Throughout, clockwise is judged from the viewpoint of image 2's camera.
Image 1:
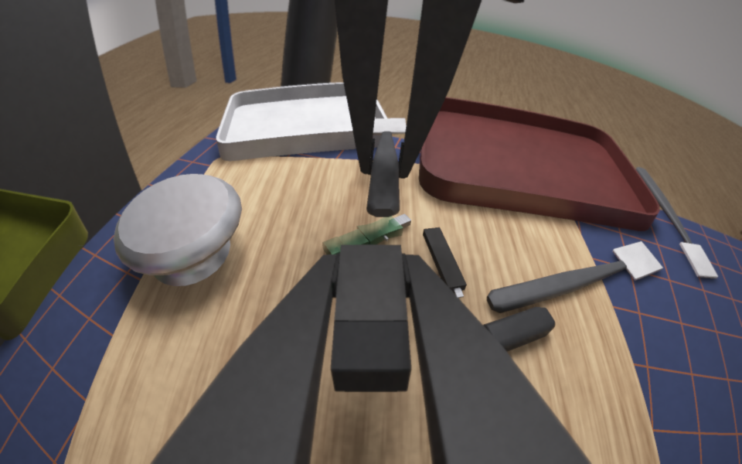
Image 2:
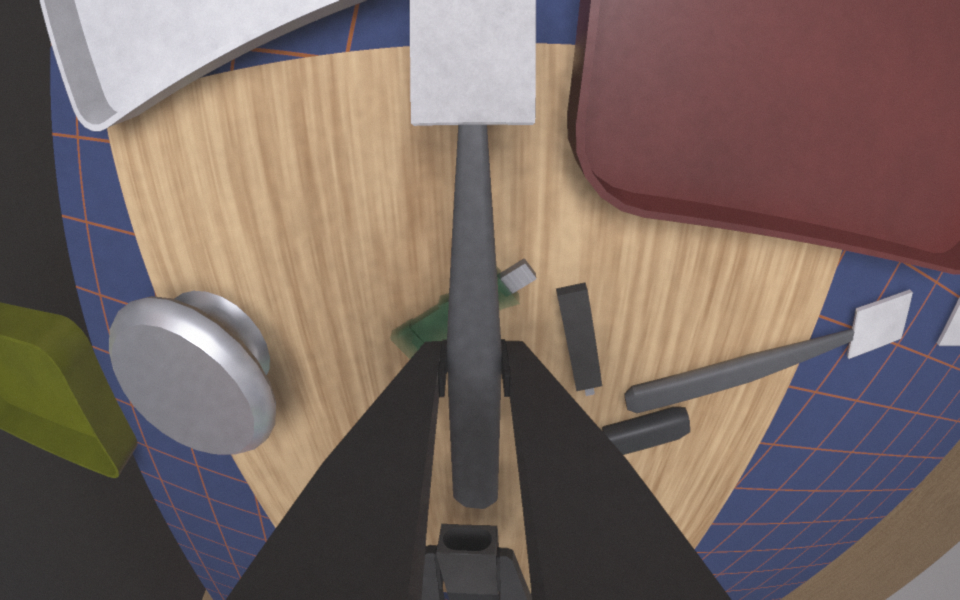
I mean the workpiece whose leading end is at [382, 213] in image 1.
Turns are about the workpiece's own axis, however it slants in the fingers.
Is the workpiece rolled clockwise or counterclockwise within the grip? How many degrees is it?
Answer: clockwise, 9°

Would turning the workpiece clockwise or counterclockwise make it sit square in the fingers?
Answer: counterclockwise
